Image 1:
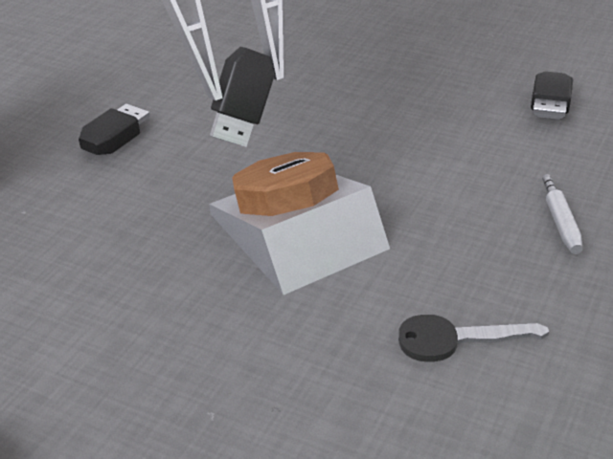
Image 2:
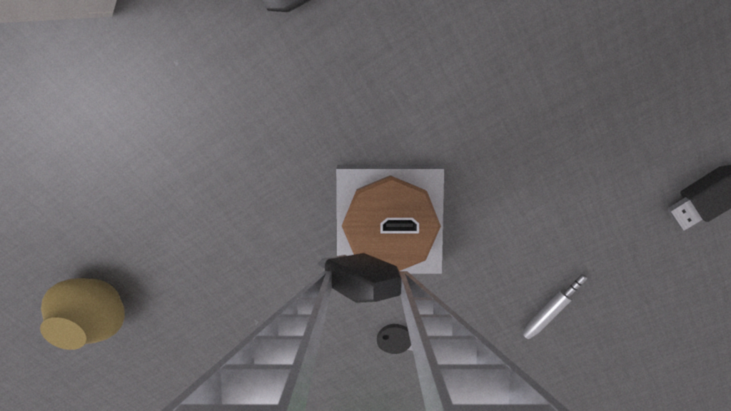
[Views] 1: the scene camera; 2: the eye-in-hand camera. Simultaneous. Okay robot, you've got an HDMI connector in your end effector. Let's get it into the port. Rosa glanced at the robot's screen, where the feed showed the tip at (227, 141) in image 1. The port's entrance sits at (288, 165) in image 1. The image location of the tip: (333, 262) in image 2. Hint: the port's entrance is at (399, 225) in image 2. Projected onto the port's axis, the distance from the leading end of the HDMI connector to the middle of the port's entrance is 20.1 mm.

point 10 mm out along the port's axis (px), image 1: (282, 141)
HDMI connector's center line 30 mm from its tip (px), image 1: (252, 61)
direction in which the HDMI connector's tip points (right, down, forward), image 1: [-0.31, 0.95, 0.09]
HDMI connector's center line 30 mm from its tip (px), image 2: (381, 285)
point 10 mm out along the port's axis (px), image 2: (401, 230)
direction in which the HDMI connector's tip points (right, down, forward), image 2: [-0.56, -0.11, 0.82]
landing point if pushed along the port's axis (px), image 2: (337, 249)
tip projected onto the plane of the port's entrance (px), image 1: (240, 192)

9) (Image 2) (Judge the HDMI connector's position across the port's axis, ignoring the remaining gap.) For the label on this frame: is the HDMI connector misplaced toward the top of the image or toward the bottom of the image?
Bottom

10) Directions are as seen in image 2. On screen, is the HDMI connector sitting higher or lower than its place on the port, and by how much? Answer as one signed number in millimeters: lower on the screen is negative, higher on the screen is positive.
-10.1 mm

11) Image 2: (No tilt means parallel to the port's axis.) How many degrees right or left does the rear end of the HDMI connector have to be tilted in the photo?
34° left.

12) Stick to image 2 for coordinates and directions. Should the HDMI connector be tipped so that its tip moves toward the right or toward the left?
Its tip should move toward the right.

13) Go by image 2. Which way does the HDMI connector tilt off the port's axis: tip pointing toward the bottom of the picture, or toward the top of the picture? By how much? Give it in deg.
up, 1°

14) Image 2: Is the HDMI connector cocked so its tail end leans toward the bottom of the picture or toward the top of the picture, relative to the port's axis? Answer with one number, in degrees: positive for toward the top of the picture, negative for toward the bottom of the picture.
-1

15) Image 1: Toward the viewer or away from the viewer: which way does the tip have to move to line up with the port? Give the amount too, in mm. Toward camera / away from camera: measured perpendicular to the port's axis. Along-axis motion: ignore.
away, 19.6 mm

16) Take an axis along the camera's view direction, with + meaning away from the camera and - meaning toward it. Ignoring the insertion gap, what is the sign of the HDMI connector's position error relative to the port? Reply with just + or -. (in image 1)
-
